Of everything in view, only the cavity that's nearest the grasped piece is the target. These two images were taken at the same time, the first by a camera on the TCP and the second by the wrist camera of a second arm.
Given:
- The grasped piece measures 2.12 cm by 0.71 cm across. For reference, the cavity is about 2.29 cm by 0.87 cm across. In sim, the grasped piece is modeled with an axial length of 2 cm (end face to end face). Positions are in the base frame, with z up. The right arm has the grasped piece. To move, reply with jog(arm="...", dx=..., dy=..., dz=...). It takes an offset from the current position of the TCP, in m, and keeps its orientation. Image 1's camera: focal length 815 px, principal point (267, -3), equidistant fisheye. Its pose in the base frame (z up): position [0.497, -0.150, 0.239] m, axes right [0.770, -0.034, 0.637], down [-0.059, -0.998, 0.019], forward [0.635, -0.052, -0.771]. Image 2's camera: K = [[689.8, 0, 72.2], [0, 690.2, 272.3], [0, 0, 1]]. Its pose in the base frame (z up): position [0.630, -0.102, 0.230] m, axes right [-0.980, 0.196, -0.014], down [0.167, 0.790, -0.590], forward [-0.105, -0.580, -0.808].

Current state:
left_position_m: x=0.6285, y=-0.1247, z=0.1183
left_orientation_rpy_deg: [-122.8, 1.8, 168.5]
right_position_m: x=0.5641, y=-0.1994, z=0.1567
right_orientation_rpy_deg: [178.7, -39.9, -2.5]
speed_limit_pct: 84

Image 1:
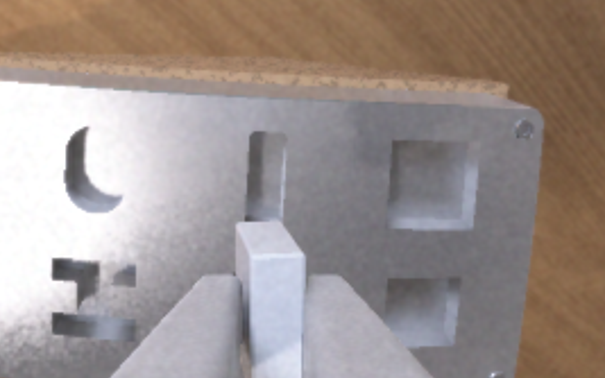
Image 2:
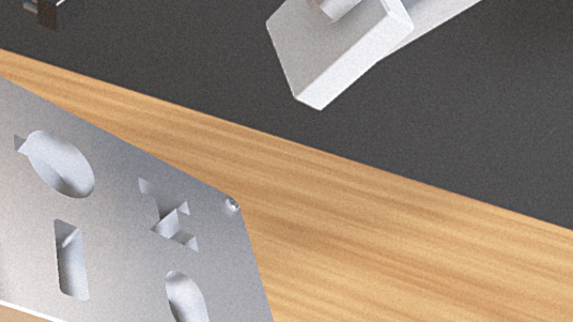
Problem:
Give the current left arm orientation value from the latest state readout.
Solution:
[-122.8, 1.8, 168.5]
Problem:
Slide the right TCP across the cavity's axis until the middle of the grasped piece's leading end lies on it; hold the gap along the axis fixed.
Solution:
jog(arm="right", dx=0.0030, dy=0.0030, dz=0.0020)
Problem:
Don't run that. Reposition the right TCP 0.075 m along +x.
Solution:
jog(arm="right", dx=0.0750, dy=0.0000, dz=0.0000)
